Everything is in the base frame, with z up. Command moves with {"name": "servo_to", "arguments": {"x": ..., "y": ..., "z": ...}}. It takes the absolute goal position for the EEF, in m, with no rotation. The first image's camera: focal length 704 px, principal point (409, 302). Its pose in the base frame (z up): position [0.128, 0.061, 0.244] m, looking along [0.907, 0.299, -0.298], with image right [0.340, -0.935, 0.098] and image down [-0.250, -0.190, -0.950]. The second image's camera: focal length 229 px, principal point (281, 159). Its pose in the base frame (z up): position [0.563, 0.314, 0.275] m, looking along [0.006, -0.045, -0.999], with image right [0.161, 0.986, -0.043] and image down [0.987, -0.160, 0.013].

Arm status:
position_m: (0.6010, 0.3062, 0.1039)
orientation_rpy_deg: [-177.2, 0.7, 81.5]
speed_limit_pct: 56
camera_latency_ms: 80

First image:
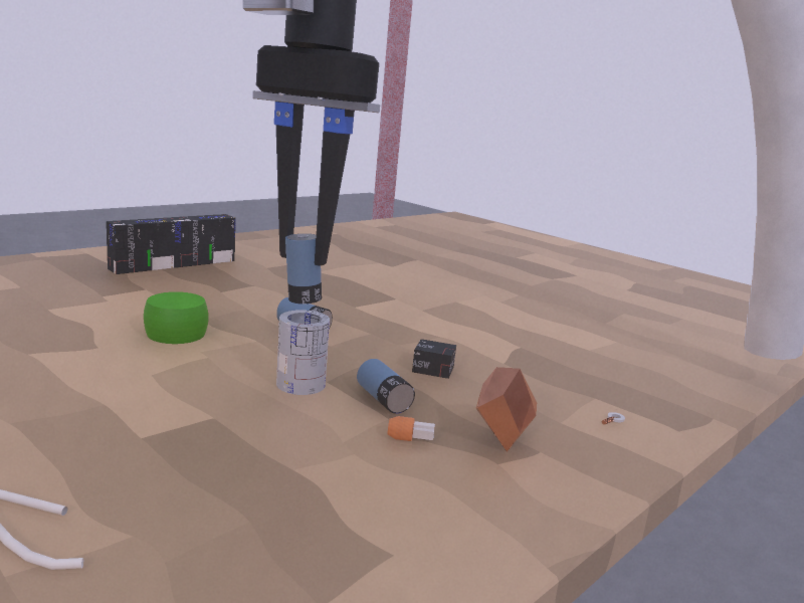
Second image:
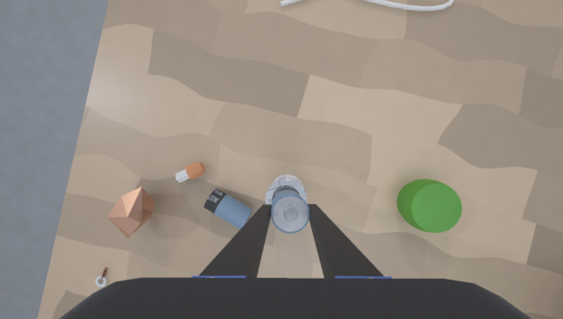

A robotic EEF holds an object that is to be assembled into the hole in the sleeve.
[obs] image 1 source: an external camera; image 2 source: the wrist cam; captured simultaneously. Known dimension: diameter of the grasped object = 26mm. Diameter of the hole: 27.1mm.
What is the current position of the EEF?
(0.6010, 0.3062, 0.1039)
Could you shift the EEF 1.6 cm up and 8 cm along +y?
{"name": "servo_to", "arguments": {"x": 0.6010, "y": 0.3862, "z": 0.1199}}
